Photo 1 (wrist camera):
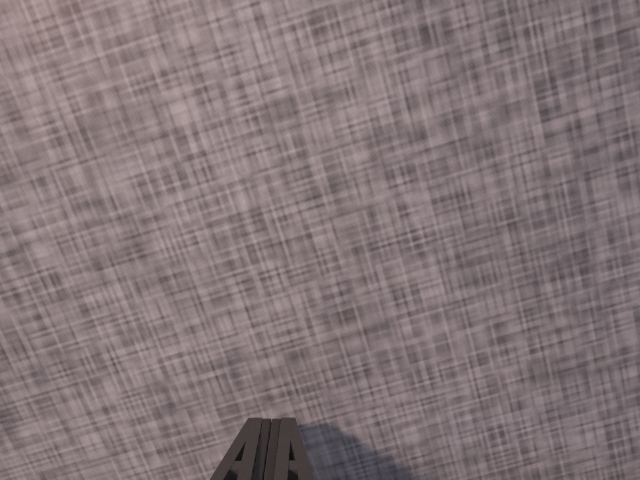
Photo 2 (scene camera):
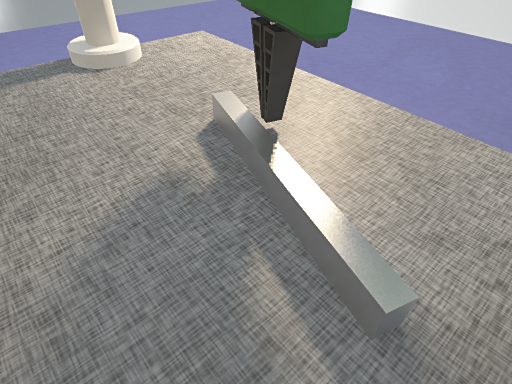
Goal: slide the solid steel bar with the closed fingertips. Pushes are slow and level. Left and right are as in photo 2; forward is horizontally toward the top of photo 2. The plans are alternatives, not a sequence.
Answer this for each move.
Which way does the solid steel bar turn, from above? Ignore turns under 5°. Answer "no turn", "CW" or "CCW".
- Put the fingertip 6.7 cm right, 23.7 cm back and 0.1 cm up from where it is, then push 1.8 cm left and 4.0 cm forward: no turn
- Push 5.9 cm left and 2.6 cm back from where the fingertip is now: CCW
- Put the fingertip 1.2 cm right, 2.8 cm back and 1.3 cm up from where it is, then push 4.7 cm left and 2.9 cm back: CCW
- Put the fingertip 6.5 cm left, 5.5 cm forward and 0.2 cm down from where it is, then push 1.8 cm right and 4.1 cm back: no turn
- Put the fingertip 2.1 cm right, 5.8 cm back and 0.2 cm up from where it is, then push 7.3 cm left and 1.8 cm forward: CCW
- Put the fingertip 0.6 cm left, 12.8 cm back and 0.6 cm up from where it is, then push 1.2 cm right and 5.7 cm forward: no turn
